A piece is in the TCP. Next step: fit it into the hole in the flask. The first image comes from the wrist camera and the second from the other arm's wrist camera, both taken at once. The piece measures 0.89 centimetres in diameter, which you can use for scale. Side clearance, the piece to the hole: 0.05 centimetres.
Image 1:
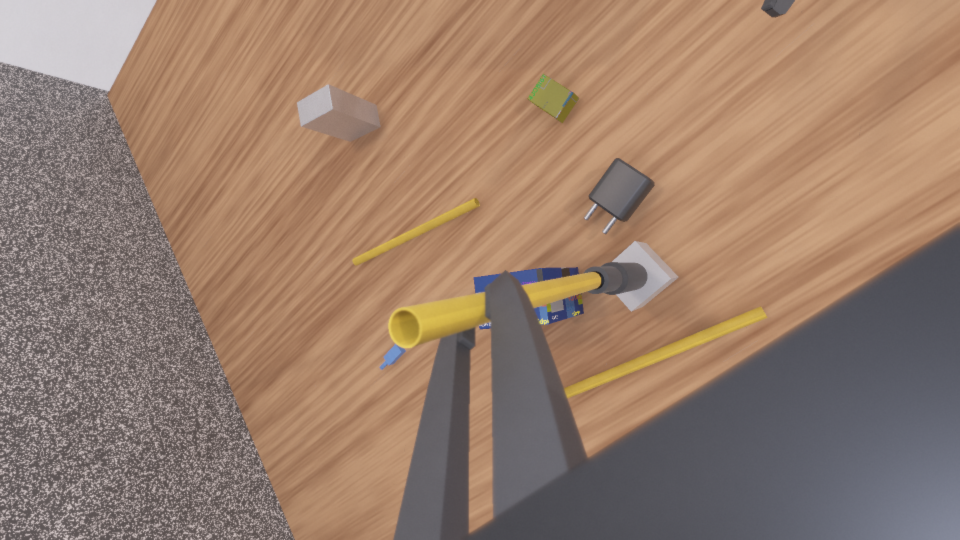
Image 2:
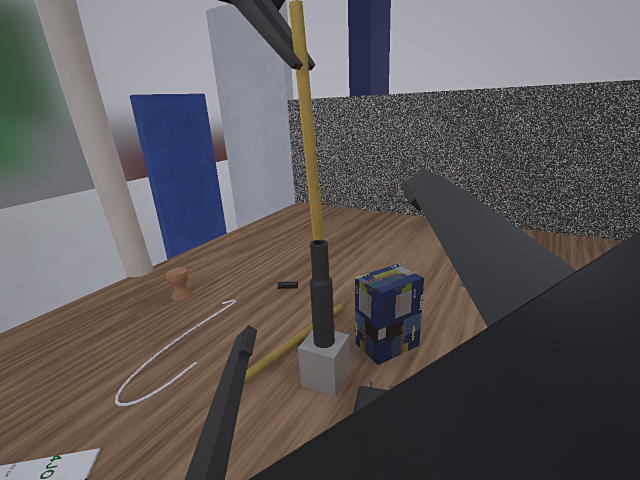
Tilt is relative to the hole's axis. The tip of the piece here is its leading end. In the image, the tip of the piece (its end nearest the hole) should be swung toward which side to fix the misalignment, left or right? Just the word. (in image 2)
left

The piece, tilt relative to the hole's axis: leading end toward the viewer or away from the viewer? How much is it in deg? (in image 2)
Toward, 1°

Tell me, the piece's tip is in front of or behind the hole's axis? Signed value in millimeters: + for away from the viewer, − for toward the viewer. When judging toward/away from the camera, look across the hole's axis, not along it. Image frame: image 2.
0
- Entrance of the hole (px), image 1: [594, 280]
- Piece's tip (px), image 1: [592, 280]
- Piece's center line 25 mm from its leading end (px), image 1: [579, 283]
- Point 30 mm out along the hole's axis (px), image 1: [577, 282]
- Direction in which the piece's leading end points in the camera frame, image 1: [0.46, -0.04, 0.89]
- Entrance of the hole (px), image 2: [318, 242]
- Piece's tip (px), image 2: [318, 237]
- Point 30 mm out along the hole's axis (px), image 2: [316, 207]
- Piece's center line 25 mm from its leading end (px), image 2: [315, 208]
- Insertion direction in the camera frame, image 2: [0.05, 0.93, 0.37]
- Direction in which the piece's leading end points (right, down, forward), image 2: [0.09, 0.93, 0.35]
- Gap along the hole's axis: 4 mm
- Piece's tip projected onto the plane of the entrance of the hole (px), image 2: [318, 242]
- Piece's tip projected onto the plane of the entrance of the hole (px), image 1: [594, 280]
